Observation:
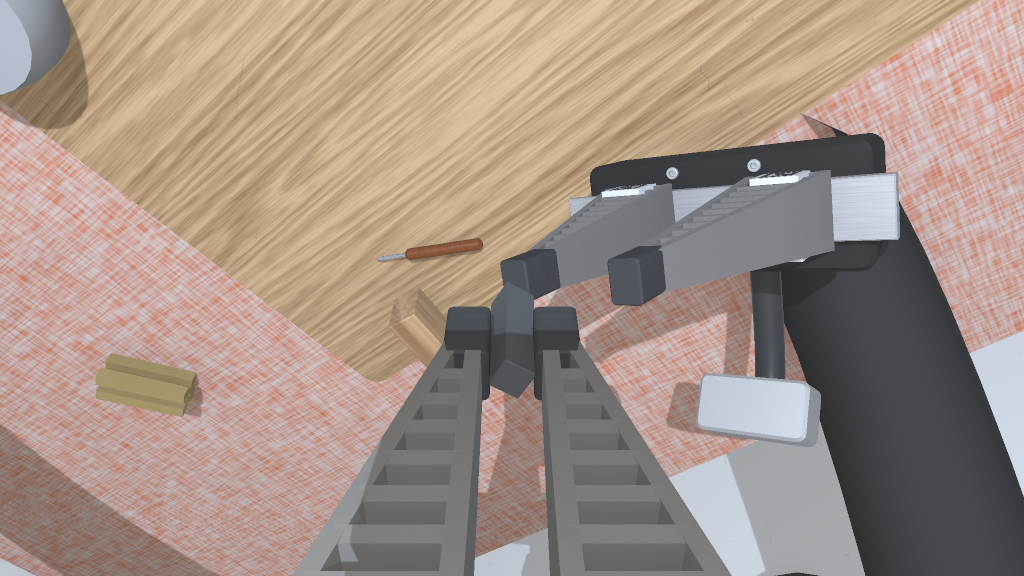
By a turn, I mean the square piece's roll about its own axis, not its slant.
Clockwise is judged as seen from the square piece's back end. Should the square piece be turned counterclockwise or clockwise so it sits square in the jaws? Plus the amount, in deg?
31° counterclockwise
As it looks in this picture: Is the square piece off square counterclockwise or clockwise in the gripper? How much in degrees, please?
31° clockwise
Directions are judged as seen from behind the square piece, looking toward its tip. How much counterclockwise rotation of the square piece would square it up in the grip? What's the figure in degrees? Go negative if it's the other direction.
31
